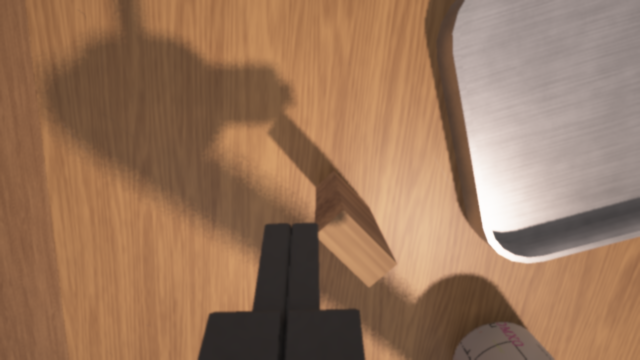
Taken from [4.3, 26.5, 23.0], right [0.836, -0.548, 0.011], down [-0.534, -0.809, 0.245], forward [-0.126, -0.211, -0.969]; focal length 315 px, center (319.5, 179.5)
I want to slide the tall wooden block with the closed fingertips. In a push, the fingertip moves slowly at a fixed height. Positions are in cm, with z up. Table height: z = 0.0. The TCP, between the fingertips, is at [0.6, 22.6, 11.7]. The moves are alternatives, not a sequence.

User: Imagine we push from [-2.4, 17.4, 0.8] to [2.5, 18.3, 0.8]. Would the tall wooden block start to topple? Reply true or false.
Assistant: false

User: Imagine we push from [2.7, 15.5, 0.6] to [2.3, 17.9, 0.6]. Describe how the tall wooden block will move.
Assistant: It slides along with almost no turn.

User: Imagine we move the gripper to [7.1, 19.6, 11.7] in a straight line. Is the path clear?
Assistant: Yes
